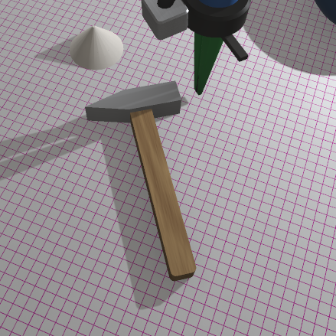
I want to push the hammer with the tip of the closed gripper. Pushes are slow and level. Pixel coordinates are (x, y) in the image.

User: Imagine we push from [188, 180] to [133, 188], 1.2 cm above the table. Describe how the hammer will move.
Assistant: It slides, and turns clockwise by about 25° (seen from above).
